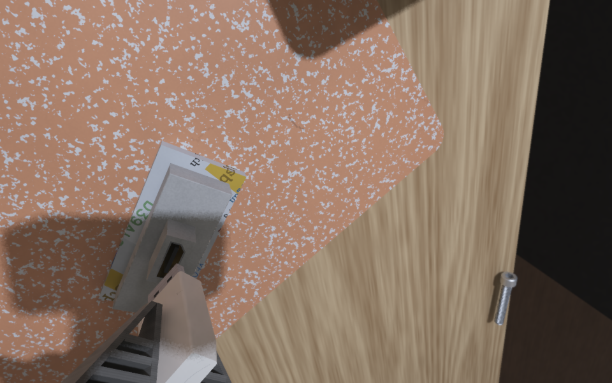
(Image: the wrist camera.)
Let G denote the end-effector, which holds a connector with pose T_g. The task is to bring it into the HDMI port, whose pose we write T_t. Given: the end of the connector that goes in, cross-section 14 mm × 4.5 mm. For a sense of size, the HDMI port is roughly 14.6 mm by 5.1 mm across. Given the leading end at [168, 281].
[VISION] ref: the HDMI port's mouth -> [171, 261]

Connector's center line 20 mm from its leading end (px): [173, 323]
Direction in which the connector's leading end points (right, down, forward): [-0.41, -0.35, 0.84]
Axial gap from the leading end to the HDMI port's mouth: 9.9 mm
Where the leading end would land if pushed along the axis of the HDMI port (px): [169, 263]
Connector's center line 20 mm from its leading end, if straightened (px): [165, 328]
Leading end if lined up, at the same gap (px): [170, 279]

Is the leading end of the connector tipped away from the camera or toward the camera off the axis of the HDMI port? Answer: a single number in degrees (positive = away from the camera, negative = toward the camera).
+4

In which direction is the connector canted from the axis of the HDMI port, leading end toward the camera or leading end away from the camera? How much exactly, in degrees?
4 degrees away

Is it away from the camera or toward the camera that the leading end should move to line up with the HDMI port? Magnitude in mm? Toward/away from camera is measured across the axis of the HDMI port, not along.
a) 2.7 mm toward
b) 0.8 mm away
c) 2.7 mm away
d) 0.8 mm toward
d

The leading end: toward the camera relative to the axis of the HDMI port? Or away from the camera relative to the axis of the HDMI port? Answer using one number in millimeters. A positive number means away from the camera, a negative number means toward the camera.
+0.8

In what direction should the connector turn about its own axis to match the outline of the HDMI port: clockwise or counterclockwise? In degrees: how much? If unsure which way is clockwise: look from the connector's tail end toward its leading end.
18 degrees counterclockwise

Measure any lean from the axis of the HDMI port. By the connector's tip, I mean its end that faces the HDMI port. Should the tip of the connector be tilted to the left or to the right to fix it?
The tip should be tilted to the right.

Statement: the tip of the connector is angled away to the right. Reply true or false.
false
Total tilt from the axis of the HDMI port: 7 degrees
